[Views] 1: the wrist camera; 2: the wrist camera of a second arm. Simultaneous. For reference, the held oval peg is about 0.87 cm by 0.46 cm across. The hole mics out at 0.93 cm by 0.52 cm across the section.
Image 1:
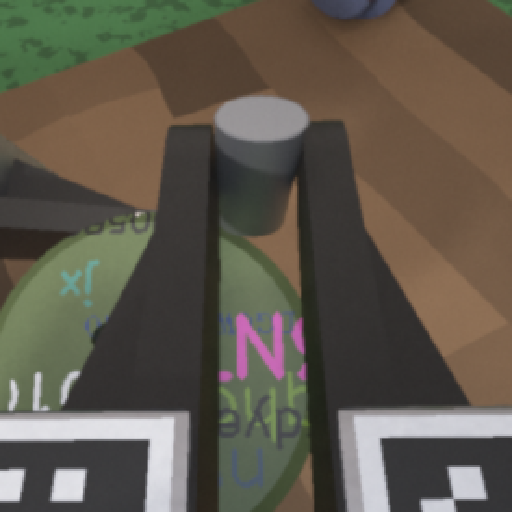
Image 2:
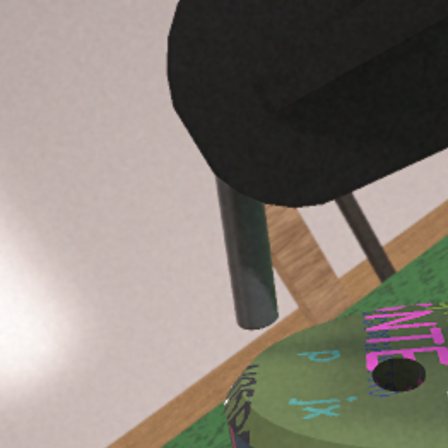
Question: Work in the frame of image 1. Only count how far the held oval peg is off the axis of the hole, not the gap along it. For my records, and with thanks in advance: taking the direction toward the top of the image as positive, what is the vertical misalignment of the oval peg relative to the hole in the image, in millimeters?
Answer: +14.9 mm
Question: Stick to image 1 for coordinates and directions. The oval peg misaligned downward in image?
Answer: No
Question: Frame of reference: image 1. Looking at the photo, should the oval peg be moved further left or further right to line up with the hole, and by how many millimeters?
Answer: Further left, 16.2 mm
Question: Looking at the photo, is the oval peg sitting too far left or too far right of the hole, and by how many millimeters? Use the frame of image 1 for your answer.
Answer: Too far right, 16.2 mm
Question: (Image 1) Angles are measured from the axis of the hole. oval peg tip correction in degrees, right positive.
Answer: 2
